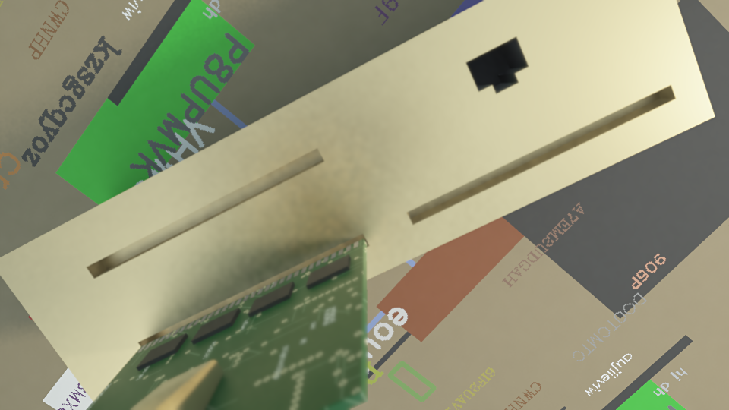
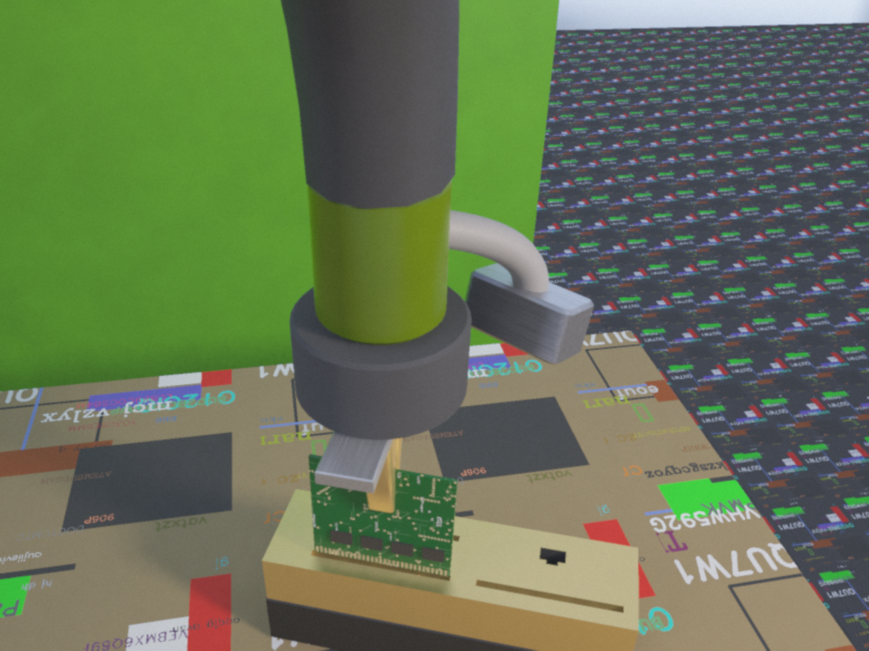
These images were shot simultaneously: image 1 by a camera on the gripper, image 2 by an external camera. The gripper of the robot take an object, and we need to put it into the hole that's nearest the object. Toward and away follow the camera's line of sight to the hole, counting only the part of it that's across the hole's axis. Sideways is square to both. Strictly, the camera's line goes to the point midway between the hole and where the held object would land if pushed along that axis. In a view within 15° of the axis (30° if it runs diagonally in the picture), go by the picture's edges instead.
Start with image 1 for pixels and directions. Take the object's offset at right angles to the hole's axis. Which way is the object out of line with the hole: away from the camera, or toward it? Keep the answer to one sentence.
It is out of line toward the camera.
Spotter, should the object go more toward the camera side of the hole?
No
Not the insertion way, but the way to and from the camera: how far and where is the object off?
0.7 mm too close to the camera
